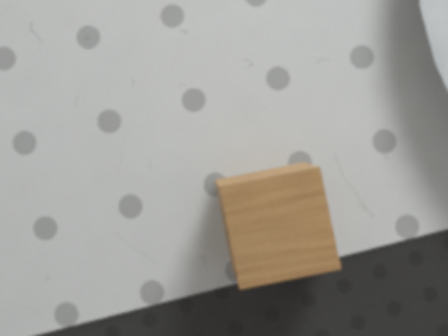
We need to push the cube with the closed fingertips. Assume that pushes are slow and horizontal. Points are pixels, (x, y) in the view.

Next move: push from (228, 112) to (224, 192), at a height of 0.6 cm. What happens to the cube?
It slides, and turns counterclockwise by about 30° (seen from above).
